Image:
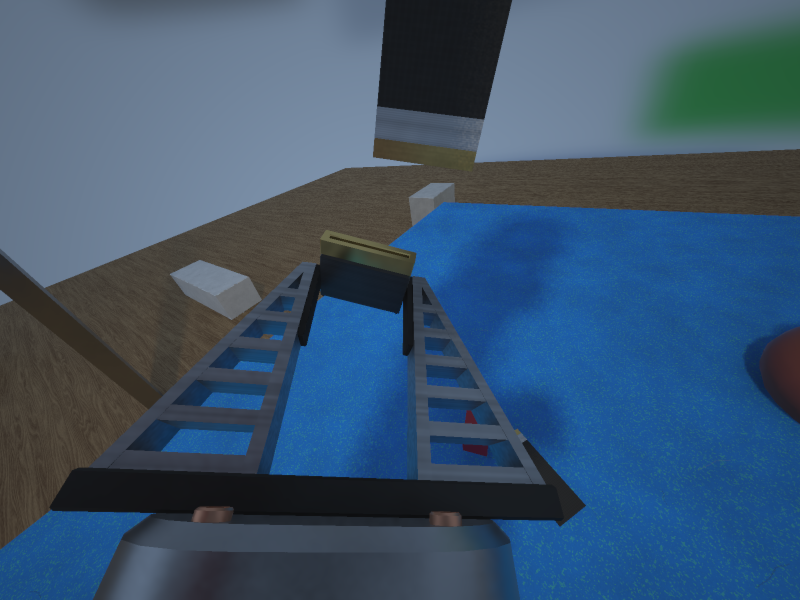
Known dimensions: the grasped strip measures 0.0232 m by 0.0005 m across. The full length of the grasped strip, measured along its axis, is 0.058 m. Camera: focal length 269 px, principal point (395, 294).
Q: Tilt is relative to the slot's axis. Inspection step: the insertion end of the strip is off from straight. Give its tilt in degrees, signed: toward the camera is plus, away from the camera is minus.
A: 18°
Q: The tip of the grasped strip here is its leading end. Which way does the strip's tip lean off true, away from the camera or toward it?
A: Toward
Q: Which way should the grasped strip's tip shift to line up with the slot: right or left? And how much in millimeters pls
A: 9 mm left
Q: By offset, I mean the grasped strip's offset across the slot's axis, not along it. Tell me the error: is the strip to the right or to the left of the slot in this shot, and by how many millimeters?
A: To the right, 9 millimeters
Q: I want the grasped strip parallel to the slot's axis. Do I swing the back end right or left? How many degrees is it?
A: 5° right
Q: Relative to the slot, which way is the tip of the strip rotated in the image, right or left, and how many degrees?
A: Right, 5 degrees
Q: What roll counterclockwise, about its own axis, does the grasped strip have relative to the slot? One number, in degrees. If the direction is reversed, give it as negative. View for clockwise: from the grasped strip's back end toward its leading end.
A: -5
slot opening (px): (369, 246)
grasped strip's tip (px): (421, 164)
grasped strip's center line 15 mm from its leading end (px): (434, 84)
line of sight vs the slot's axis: 55°
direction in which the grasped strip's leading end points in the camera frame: [-0.13, 0.89, 0.44]
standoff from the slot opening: 26 mm
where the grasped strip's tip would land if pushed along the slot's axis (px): (399, 252)
